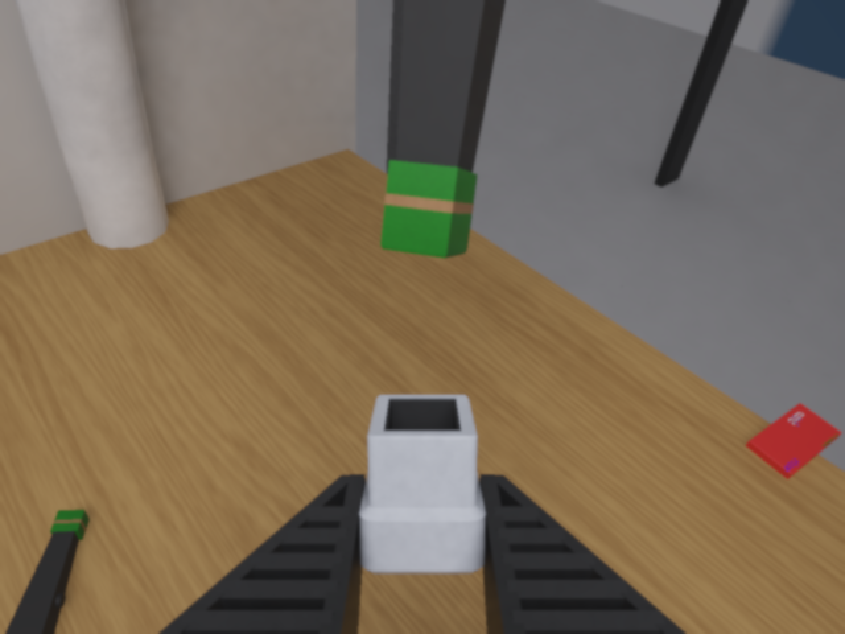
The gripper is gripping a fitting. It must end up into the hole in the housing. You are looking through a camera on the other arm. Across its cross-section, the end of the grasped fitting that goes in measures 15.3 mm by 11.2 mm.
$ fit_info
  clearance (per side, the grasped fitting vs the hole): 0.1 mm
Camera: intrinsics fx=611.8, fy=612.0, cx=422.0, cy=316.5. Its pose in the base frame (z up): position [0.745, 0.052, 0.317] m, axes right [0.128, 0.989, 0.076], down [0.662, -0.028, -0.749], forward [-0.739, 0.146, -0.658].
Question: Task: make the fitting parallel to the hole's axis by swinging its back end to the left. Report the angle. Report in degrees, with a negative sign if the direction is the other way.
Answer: 7
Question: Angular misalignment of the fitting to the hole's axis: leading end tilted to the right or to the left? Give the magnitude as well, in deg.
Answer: left, 7 degrees
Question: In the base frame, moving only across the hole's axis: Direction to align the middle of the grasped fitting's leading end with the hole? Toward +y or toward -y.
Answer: -y
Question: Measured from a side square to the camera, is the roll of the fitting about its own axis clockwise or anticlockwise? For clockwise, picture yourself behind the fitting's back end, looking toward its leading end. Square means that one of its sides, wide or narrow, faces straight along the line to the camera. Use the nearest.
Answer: clockwise
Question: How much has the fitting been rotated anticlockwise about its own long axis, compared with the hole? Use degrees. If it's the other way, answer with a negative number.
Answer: -17
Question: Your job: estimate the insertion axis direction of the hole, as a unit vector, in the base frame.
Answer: [0.51, 0.00, -0.86]
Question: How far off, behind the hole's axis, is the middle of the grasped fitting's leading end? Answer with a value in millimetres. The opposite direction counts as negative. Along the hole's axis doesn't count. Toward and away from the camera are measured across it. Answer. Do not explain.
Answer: 4
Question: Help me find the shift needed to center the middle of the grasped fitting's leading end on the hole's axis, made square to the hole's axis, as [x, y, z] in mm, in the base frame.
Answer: [2.9, -1.1, 1.7]
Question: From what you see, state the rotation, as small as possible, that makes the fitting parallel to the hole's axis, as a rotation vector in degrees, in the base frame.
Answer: [6, -1, 3]
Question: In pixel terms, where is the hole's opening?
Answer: (422, 413)
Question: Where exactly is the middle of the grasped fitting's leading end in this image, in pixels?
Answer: (425, 251)
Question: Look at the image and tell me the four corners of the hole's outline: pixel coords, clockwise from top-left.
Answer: (392, 399), (452, 399), (457, 429), (387, 429)
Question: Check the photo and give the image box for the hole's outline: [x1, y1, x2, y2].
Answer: [387, 399, 457, 429]
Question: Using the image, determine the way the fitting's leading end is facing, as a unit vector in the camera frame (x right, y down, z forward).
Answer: [-0.12, 0.97, 0.19]
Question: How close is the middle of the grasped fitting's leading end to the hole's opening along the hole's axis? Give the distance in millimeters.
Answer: 28 mm
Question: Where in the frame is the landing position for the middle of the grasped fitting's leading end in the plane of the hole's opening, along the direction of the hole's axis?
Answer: (425, 406)
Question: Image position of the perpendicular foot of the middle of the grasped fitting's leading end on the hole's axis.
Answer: (422, 253)
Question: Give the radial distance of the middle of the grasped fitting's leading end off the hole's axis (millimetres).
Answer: 4 mm
